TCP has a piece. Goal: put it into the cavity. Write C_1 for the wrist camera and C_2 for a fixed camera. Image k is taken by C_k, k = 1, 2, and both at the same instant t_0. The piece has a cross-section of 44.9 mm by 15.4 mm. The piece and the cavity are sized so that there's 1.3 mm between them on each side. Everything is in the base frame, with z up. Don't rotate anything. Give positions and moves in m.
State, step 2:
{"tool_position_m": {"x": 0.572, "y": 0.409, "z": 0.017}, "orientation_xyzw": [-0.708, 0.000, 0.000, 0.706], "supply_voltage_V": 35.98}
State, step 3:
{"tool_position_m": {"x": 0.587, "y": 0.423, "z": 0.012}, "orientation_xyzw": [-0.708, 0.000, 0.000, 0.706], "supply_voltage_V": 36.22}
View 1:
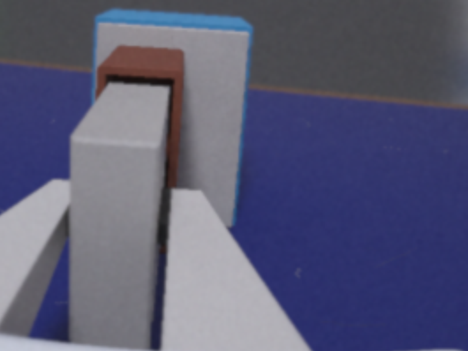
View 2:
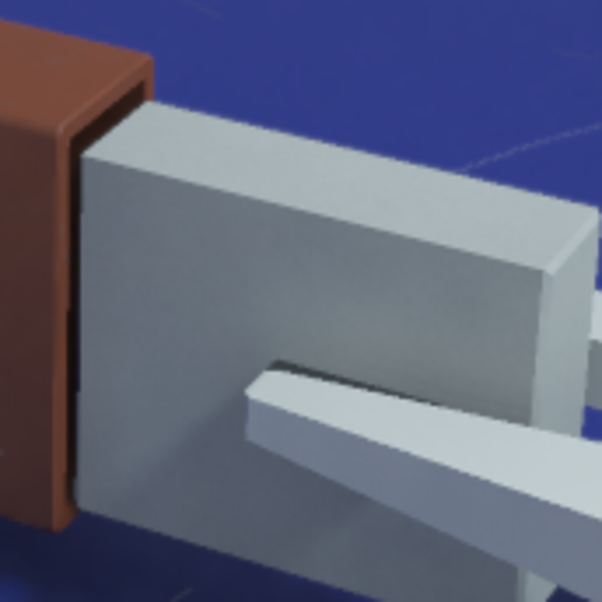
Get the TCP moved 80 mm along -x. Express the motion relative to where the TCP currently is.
{"x": -0.080, "y": 0.000, "z": 0.000}

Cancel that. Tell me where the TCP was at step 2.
{"x": 0.572, "y": 0.409, "z": 0.017}
